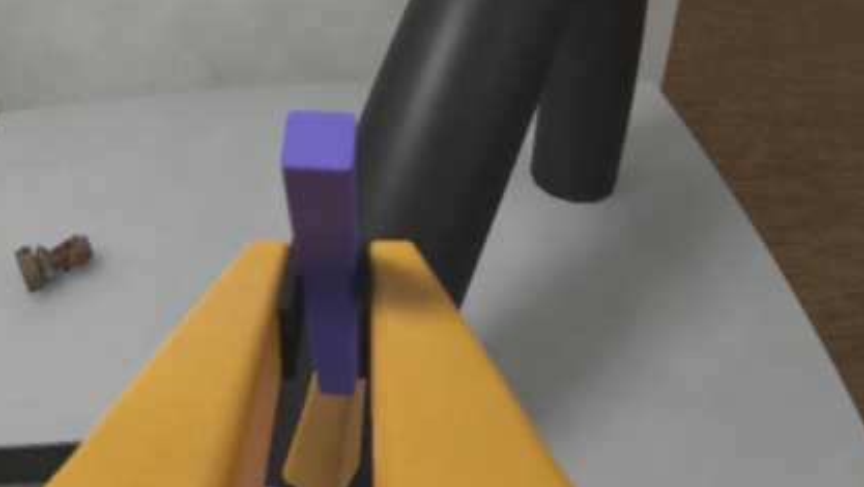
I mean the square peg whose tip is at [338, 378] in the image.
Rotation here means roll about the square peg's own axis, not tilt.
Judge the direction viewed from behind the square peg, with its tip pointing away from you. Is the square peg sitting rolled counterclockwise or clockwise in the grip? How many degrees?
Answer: 4° clockwise
